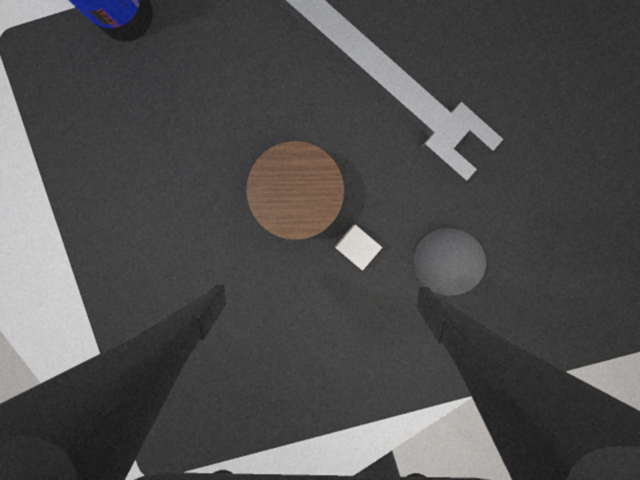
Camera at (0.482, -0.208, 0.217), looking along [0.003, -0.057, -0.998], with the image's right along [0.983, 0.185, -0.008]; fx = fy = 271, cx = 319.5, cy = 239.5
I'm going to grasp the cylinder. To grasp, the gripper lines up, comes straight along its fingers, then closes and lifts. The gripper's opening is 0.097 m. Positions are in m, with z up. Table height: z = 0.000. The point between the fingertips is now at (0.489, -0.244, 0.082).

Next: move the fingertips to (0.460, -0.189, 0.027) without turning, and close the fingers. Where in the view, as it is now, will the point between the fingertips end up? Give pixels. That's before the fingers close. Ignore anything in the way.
(295, 191)

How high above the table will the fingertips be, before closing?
0.027 m

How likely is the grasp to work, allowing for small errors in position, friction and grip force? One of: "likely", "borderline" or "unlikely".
borderline

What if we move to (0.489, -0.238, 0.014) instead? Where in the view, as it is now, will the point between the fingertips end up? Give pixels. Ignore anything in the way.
(322, 265)

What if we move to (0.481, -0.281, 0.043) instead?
(299, 332)

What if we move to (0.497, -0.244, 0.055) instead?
(334, 286)

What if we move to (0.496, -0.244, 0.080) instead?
(335, 297)

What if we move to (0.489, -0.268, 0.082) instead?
(312, 341)

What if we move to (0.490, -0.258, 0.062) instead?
(319, 311)
